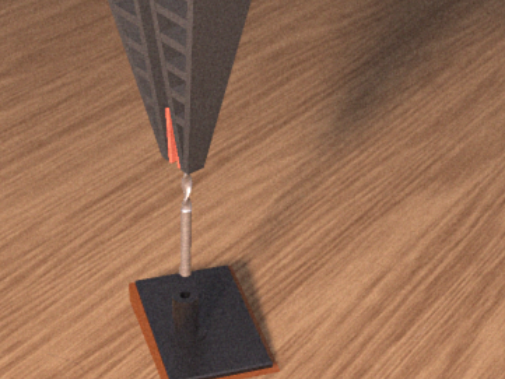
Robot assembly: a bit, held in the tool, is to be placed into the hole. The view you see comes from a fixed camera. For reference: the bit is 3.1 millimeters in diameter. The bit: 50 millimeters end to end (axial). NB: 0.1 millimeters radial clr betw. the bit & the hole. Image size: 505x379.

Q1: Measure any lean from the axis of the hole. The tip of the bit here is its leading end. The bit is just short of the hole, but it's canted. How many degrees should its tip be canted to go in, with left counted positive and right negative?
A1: -3°
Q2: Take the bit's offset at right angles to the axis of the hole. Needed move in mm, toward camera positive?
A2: -1.1 mm
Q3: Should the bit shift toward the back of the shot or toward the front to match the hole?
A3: Toward the back
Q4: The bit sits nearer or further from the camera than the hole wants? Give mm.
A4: Nearer, 1.1 mm.
